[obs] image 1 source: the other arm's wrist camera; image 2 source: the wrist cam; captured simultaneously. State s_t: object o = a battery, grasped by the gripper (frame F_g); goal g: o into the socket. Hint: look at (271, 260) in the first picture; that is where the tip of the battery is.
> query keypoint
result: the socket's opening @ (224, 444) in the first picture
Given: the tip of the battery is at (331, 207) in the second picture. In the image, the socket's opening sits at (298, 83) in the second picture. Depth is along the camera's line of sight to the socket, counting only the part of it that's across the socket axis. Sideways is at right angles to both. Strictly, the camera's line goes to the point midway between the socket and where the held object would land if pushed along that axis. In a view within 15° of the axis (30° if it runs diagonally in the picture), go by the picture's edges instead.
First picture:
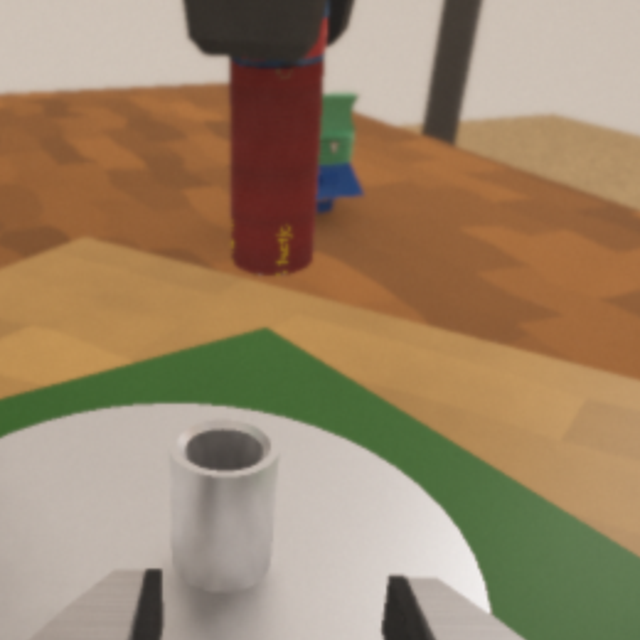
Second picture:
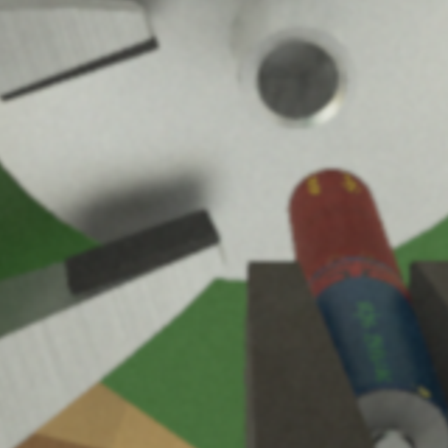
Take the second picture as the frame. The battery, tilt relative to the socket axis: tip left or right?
Right

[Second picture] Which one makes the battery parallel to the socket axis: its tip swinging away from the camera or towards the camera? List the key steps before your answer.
If it were straight, the battery would be seen about 27° from end-on
It's seen about 25° from end-on
Its back end leans 27 - 25 = 2° towards the camera, so its tip points away from the camera
=> Towards

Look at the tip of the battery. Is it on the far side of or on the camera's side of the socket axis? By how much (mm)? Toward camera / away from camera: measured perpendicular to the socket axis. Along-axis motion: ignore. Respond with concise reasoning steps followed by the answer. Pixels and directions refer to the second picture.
The second picture: tip at (331, 207), socket at (298, 83)
The first picture: tip at (271, 260), socket at (224, 444)
Let g be the gap along the axis, d the offset away from the second picture's camera, and s the offset to the right in the second picture
s ≈ -1.9 mm
In the second picture it looks 15.3 mm out along the axis: 0.35 g + 0.94 d + 0.02 s = 15.3
In the first picture it looks 23.8 mm out along the axis: 0.84 g + 0.04 d + 0.55 s = 23.8
Solving: g = 29.3 mm, d = 5.4 mm
=> Far side, 5.4 mm

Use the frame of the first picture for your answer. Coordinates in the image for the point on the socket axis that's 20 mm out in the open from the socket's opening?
(227, 323)

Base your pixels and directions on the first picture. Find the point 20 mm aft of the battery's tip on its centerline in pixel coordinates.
(276, 87)

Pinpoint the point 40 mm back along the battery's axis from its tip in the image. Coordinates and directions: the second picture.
(382, 412)

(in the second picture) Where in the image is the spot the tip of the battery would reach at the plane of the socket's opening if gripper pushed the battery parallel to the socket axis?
(298, 120)

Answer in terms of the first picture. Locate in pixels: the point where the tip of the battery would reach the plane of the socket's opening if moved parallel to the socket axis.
(260, 450)
